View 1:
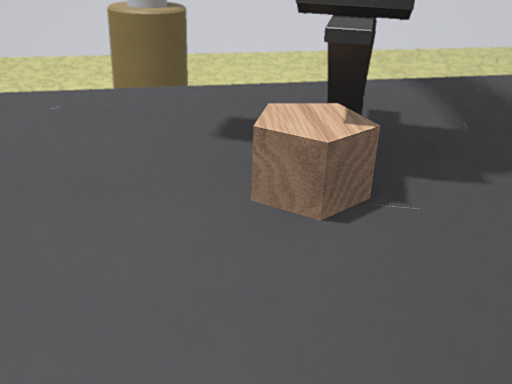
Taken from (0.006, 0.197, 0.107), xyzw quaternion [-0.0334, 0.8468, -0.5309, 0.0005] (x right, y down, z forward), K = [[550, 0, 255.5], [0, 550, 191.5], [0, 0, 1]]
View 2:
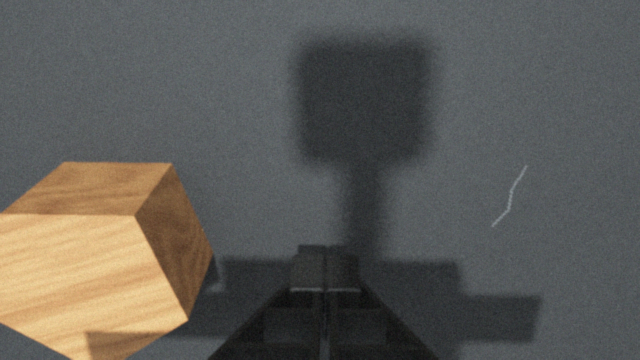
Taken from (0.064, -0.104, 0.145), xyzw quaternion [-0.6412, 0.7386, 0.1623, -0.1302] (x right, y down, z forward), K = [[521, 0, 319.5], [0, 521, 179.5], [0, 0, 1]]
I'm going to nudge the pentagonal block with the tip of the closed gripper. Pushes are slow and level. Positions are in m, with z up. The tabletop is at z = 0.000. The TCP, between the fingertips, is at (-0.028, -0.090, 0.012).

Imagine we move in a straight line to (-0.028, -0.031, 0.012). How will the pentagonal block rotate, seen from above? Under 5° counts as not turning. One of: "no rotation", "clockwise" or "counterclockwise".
clockwise
